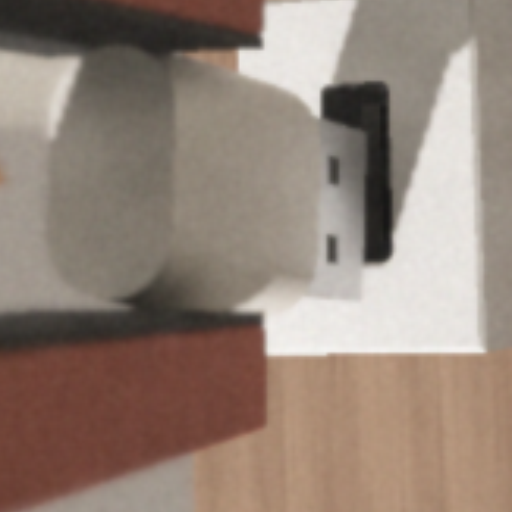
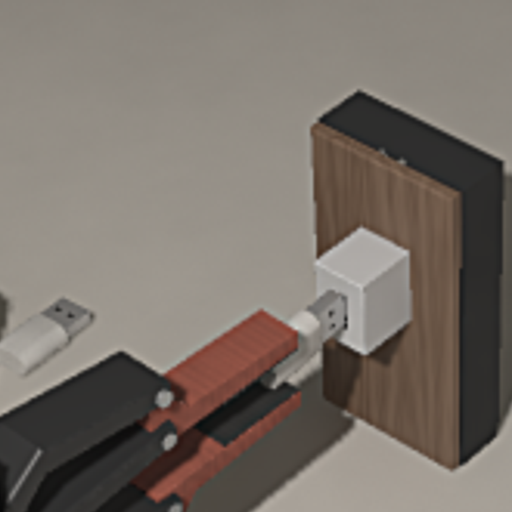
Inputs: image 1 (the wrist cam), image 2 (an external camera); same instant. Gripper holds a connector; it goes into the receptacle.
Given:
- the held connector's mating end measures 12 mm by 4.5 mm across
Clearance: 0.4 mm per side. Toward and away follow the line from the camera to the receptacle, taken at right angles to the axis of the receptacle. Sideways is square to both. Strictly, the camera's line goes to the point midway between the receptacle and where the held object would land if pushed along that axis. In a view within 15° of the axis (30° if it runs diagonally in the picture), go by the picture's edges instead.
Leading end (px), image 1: (335, 217)
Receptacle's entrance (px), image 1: (356, 172)
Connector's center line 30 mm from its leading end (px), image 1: (122, 174)
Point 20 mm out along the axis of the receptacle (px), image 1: (233, 163)
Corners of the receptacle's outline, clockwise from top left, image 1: (319, 84), (388, 80), (394, 262), (324, 263)
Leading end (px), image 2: (338, 305)
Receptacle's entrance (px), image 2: (339, 309)
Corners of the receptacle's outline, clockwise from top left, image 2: (331, 288), (345, 296), (347, 330), (333, 322)
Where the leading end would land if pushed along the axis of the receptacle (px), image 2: (342, 302)
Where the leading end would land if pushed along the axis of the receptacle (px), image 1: (343, 217)
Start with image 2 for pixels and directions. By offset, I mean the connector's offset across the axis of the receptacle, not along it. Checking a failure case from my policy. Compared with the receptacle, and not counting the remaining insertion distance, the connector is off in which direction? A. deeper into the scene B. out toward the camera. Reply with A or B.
B
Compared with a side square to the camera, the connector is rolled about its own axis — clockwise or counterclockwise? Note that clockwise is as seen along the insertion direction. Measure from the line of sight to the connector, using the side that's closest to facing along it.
Counterclockwise
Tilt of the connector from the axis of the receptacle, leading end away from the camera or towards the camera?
Towards
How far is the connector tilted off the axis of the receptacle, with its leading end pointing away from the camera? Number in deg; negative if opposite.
-2.9
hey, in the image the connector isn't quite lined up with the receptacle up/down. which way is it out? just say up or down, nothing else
up
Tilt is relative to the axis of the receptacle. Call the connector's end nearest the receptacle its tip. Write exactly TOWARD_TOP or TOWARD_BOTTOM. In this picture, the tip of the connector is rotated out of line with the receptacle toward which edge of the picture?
TOWARD_TOP
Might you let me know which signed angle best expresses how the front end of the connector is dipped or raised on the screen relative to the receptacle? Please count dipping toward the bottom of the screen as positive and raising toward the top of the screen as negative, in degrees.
-3.2°
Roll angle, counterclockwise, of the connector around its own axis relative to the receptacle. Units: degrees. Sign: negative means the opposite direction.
-1.4
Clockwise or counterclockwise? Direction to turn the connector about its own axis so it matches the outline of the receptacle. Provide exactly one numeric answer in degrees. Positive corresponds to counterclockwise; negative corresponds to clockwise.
1.4
